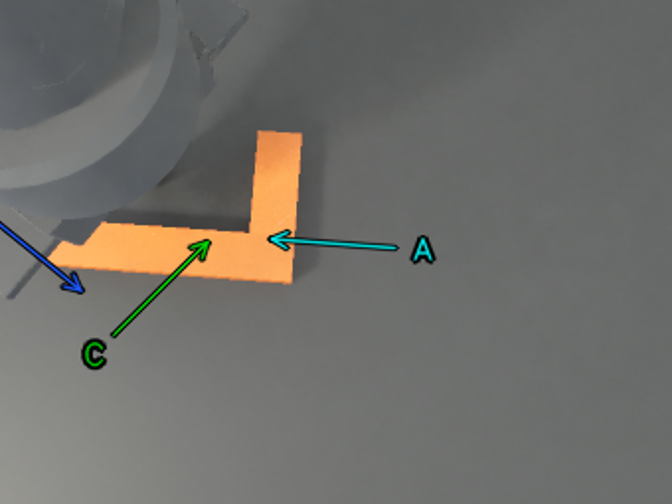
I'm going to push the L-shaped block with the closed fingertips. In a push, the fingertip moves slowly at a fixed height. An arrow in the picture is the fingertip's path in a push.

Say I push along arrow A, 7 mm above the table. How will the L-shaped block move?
It slides along with almost no turn.
